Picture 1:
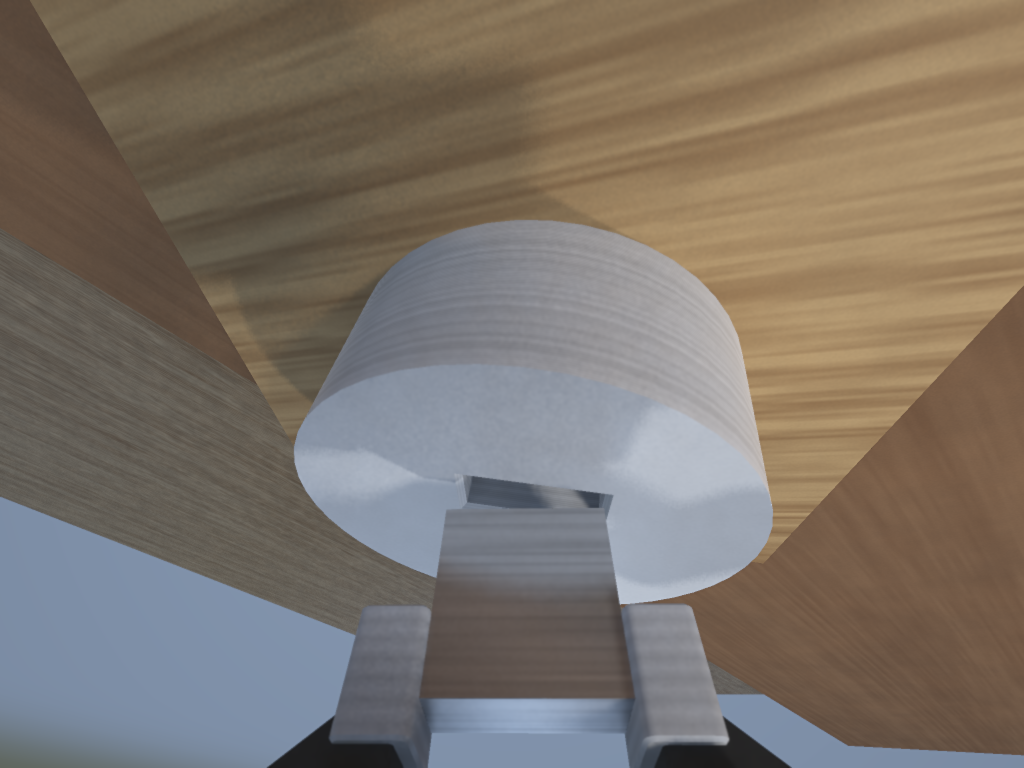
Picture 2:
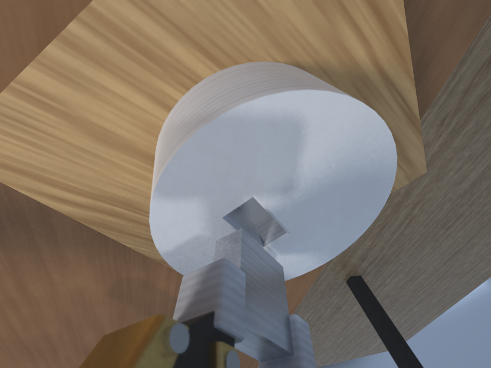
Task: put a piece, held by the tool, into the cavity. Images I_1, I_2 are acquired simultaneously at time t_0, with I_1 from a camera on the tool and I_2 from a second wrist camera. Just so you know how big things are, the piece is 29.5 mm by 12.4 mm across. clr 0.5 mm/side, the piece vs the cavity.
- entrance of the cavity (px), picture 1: (531, 502)
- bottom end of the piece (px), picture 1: (525, 528)
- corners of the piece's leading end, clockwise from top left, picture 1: (446, 509), (603, 507), (599, 547), (453, 548)
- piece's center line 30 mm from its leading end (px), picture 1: (526, 698)
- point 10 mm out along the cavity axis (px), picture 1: (525, 546)
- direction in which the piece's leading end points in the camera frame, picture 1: [0.01, -0.60, 0.80]
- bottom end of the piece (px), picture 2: (251, 254)
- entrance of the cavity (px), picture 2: (259, 226)
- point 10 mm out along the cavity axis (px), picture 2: (266, 245)
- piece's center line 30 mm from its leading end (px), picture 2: (251, 335)
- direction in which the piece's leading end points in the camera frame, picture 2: [0.01, -0.60, 0.80]
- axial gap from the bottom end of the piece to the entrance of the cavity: 10 mm
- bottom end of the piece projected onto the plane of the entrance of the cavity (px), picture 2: (245, 236)
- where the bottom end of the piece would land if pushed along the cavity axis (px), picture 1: (531, 485)

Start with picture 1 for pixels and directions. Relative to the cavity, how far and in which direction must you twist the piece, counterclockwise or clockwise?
Twist it 2° clockwise.

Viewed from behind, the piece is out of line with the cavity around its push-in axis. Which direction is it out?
Counterclockwise

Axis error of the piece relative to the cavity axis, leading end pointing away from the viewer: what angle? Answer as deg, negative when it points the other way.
12

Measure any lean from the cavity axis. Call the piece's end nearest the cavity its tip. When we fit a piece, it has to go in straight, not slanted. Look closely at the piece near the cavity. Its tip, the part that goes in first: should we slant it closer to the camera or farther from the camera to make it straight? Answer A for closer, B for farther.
A

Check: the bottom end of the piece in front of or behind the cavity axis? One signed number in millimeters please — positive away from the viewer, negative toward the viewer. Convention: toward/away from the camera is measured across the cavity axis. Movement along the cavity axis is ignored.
-8

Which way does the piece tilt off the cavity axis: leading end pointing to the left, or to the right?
left

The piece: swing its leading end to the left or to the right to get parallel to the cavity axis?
right

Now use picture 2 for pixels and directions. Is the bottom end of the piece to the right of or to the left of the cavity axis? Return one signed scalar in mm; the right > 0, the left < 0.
-7

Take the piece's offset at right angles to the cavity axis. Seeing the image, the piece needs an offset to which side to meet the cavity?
The right

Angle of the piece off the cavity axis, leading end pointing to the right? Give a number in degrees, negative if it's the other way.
14
